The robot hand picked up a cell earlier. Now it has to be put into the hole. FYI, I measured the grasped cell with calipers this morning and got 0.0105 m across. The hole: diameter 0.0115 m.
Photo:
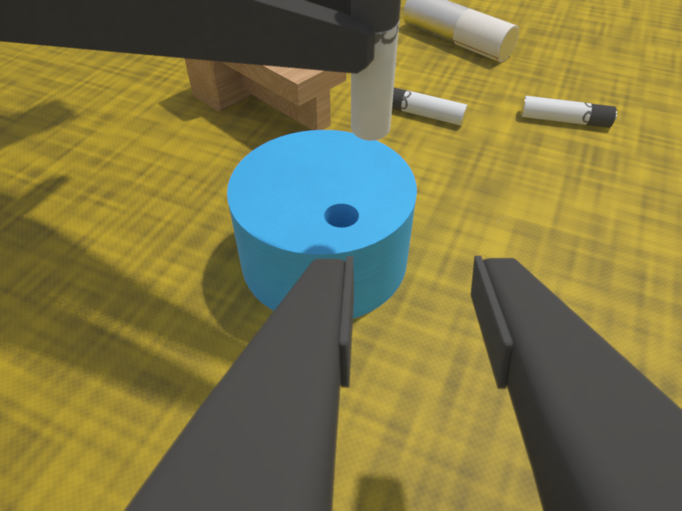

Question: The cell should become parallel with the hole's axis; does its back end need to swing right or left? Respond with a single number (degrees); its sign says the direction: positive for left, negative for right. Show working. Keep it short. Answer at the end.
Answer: Leading end at (370, 127)
30 mm back along its center line: (374, 26)
If it were straight, that would be at (376, 15)
The difference has a component of 1.3 px left
At about 4.48 px/mm, that's 1.3 / 4.48 = 0.3 mm
Its back end leans asin(0.3 / 30) = 1° that way, so its leading end points right
=> -1
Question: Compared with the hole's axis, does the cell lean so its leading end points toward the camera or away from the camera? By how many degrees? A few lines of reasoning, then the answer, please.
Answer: If it were straight, the cell would be seen about 56° from end-on
It's seen about 46° from end-on
Its back end leans 56 - 46 = 10° toward the camera, so its leading end points away from the camera
=> Away, 10°
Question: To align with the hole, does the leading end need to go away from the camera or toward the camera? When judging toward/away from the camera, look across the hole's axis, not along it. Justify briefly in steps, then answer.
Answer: Leading end at (370, 127), hole at (341, 215)
Gap along the axis ≈ 38.9 mm
Pushed straight in, it lands at (365, 230)
Its miss has a component of 14.6 px toward the camera
Scale that way ≈ 2.15 px/mm
Offset = 14.6 / 2.15 = 6.8 mm
=> Away
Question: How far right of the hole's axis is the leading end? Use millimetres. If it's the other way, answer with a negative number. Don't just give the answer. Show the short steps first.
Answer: Leading end at (370, 127), hole at (341, 215)
Gap along the axis ≈ 38.9 mm
Pushed straight in, it lands at (365, 230)
Its miss has a component of 24.2 px right
Scale that way ≈ 3.08 px/mm
Offset = 24.2 / 3.08 = 7.9 mm
=> 7.9
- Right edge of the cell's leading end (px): (389, 127)
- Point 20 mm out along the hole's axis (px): (341, 167)
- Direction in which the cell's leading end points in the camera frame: [0.01, 0.54, 0.84]
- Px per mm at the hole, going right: 3.0
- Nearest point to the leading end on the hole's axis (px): (341, 112)
